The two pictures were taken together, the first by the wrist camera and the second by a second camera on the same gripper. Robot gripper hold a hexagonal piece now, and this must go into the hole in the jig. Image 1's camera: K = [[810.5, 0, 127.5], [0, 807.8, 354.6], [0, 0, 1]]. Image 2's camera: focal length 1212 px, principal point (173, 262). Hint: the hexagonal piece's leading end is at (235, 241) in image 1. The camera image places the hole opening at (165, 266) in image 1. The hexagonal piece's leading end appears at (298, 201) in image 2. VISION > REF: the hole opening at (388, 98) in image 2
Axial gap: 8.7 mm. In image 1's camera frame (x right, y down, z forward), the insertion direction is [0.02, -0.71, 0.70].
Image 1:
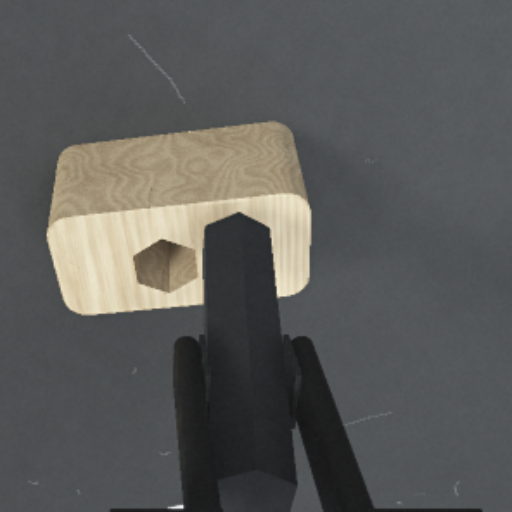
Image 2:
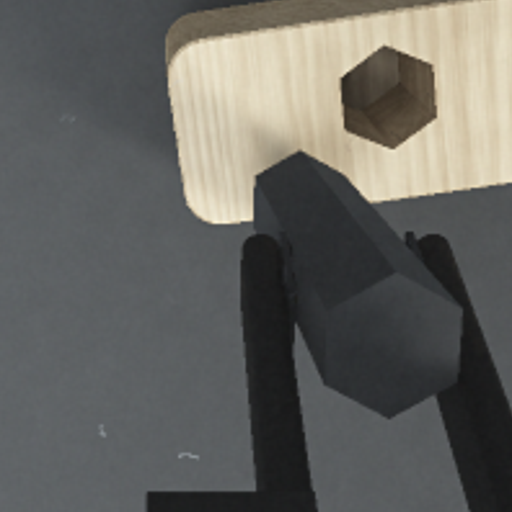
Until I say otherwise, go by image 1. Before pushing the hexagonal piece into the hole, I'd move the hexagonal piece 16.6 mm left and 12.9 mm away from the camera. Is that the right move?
No. Swing the hexagonal piece's back end 3° toward the camera, pivoting on its tip. Turn it 8° counterclockwise, as seen from its back end. Then make that move, and push it straight in.
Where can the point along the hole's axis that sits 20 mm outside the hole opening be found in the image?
(166, 322)
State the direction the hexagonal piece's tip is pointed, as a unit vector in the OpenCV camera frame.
[0.05, -0.74, 0.67]
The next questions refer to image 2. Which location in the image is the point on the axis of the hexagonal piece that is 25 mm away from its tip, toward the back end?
(325, 242)
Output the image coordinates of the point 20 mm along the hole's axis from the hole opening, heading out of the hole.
(414, 125)
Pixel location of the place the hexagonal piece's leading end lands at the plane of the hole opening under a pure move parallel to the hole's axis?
(292, 186)
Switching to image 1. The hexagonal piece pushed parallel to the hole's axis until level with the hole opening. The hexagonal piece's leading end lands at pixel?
(232, 218)
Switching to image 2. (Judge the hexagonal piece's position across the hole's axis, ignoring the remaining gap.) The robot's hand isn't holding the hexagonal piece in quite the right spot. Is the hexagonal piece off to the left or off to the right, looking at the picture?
It's off to the left.
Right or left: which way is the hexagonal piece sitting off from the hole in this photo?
left
